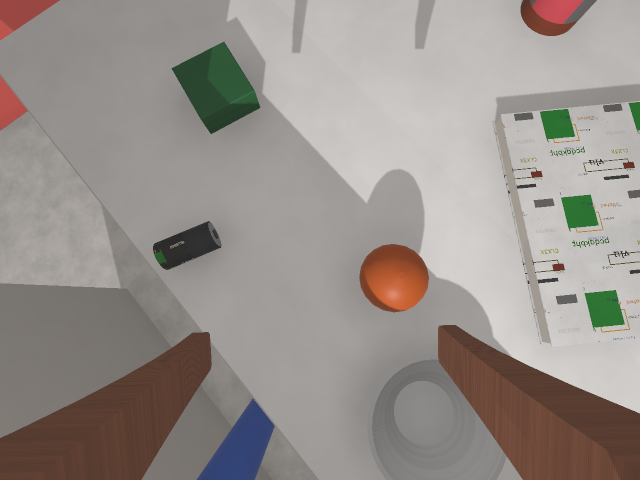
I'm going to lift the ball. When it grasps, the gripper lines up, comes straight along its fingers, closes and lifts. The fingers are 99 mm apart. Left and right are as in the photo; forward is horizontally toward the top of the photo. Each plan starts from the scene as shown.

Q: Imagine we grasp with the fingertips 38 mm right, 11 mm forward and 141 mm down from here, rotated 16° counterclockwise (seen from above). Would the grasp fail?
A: Yes.

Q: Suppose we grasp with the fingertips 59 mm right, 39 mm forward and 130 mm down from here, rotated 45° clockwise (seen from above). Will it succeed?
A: Yes.

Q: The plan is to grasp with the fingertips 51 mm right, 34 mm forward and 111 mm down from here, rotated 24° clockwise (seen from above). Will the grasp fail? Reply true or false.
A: false

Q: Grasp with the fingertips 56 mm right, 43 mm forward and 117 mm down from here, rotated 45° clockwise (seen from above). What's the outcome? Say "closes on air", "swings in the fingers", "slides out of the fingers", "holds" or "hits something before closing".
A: holds

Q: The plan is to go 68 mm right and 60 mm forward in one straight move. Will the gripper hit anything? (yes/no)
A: no

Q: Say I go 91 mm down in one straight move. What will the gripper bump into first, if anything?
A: Nothing

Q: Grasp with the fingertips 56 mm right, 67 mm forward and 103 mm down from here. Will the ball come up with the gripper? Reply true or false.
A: false

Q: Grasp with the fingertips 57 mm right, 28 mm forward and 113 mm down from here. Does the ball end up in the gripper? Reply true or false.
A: true
